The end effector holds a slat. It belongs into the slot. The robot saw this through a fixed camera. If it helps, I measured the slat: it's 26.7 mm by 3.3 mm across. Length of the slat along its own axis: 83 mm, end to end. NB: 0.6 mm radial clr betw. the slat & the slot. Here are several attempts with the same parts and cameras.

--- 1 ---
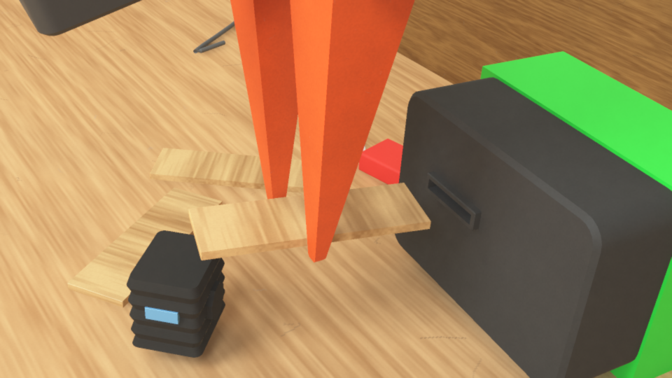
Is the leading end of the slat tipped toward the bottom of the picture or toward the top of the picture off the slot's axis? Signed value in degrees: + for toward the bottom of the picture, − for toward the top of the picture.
7
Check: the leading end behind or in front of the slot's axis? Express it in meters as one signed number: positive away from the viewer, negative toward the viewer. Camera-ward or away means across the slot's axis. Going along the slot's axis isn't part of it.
-0.003
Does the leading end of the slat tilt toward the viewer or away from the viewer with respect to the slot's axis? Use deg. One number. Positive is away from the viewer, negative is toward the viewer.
-9
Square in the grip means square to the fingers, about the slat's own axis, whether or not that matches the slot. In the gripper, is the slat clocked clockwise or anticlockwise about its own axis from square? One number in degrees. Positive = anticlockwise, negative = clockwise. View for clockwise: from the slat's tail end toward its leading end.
0
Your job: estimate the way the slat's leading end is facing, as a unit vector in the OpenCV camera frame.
[0.96, -0.12, 0.27]

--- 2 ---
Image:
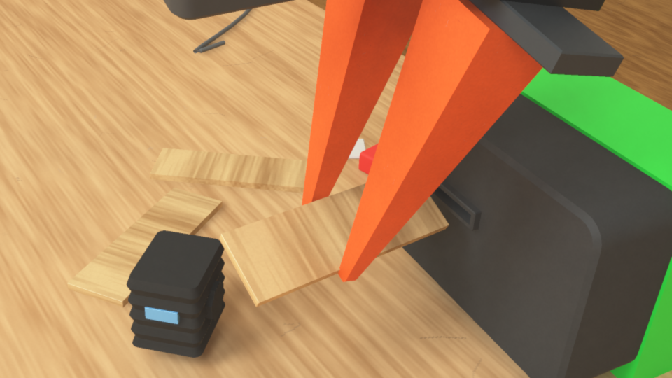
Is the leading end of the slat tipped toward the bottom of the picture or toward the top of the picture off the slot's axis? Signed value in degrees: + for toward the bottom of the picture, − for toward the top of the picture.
-5
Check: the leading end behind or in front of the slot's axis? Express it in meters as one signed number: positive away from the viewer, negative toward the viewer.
-0.002
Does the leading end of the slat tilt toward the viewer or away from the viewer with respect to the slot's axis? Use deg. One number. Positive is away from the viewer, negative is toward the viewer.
6
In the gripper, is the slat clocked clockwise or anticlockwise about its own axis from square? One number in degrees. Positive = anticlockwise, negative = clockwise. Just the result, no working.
-19
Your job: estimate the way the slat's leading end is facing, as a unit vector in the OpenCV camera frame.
[0.80, -0.28, 0.52]

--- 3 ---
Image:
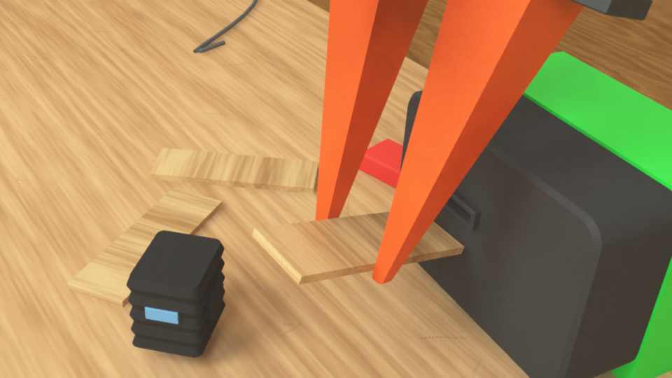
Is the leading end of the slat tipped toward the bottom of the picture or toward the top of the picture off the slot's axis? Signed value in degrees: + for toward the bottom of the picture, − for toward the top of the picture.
5
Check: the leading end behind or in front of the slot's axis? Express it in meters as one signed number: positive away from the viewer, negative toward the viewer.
0.008
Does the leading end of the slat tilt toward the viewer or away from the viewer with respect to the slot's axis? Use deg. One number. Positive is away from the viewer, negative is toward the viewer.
19
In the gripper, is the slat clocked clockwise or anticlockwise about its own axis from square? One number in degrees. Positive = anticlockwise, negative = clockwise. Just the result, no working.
-5
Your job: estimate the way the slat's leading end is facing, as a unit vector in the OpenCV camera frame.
[0.72, -0.07, 0.69]

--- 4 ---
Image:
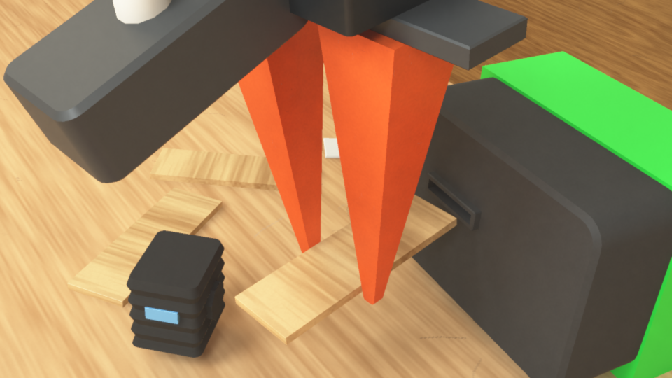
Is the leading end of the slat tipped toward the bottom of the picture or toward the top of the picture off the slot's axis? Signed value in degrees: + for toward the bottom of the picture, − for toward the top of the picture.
-15
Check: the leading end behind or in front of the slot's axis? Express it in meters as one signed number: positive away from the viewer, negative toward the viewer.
0.000
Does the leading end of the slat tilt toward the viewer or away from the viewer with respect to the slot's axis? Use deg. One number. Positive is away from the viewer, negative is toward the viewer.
6
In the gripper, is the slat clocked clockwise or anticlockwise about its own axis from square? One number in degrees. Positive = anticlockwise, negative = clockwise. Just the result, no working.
0
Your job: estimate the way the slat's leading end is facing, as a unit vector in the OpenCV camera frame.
[0.73, -0.44, 0.51]

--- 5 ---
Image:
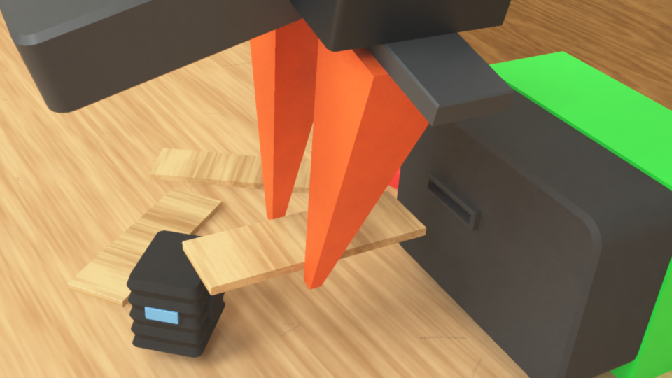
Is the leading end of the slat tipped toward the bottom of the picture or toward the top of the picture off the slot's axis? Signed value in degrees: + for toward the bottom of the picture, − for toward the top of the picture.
0
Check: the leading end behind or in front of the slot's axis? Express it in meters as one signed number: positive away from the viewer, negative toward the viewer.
0.000
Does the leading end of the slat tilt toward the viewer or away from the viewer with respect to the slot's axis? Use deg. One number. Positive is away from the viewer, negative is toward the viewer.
0
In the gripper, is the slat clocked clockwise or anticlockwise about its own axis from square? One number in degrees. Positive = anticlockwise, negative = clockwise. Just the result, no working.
12
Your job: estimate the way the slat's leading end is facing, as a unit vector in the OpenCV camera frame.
[0.88, -0.21, 0.43]

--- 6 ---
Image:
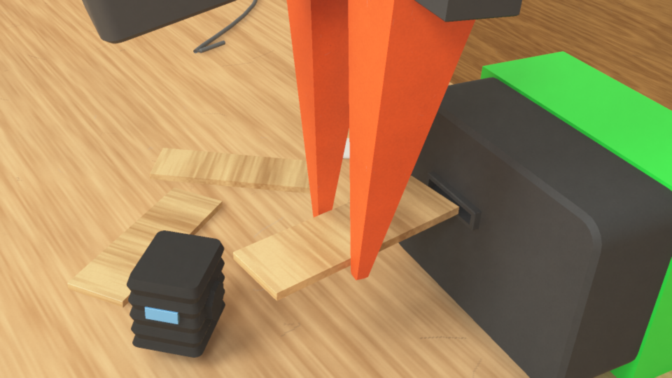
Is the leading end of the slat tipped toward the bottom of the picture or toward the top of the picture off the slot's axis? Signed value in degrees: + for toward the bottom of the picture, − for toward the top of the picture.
-8
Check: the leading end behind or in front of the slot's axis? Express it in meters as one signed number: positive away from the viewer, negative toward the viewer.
0.004
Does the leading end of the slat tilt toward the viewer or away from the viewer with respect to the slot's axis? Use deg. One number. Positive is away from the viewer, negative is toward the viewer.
5
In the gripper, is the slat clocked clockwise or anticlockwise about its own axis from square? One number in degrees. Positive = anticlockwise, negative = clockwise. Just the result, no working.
-1
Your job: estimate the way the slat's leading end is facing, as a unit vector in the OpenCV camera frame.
[0.79, -0.33, 0.51]
